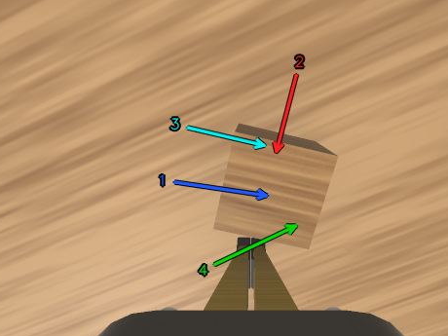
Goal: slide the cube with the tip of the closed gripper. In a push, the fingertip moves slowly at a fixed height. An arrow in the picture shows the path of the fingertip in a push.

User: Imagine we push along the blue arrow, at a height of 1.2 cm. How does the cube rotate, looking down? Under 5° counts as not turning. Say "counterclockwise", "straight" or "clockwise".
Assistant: counterclockwise
